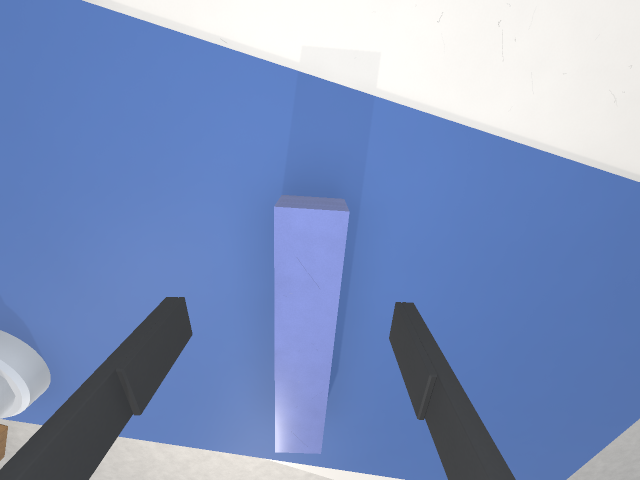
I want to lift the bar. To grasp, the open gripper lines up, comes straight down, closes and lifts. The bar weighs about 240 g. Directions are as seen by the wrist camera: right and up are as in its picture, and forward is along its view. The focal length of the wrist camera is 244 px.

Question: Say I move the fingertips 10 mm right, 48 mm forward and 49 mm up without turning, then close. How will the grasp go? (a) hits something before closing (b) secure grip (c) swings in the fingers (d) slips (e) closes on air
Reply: b

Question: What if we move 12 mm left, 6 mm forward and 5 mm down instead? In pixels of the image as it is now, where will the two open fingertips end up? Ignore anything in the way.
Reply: (170, 321) and (362, 325)

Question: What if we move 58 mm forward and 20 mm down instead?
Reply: (234, 318) and (367, 321)

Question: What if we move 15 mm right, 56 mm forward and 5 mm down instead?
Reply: (256, 297) and (390, 300)

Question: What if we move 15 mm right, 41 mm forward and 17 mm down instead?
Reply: (249, 323) and (396, 326)
